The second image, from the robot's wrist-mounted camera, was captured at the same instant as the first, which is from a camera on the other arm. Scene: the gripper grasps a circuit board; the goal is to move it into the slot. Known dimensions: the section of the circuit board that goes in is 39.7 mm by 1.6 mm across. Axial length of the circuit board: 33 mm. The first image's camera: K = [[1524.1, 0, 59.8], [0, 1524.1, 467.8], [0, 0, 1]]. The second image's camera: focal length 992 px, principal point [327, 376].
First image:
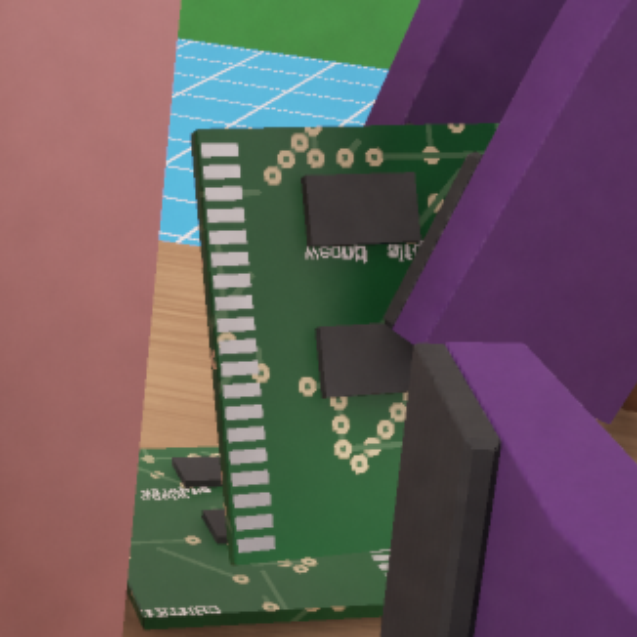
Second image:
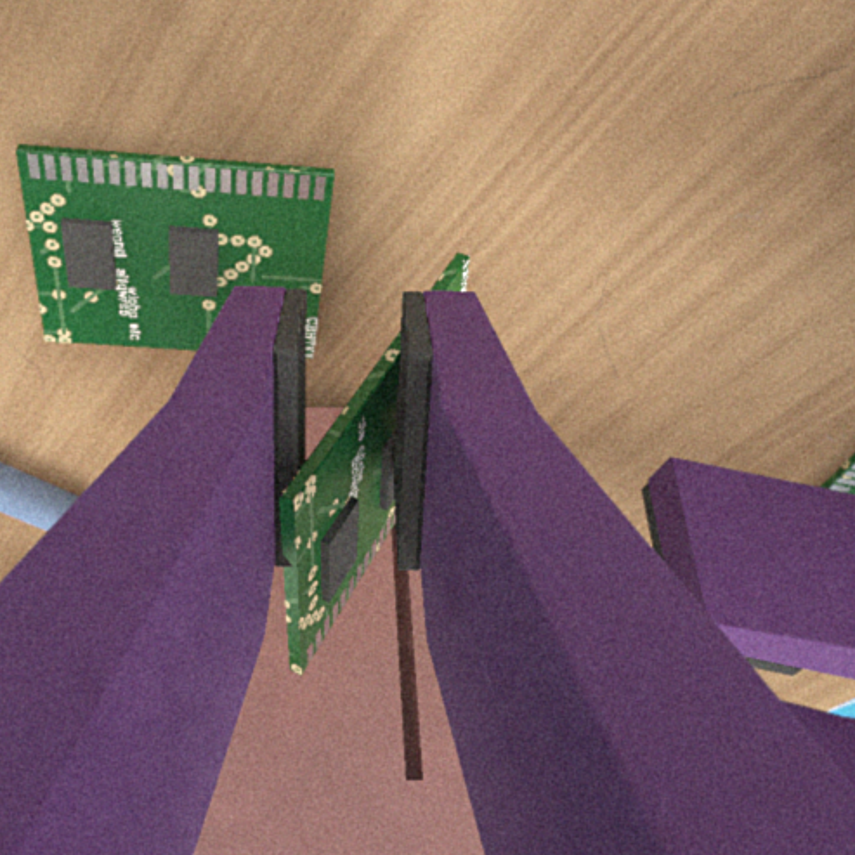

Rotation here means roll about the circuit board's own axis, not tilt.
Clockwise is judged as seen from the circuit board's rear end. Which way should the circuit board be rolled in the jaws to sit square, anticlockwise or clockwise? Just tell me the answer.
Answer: Anticlockwise
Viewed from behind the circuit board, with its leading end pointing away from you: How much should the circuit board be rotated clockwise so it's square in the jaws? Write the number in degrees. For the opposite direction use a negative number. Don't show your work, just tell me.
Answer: -27
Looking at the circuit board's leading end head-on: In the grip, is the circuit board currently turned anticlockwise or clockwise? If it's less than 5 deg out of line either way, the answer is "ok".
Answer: Anticlockwise
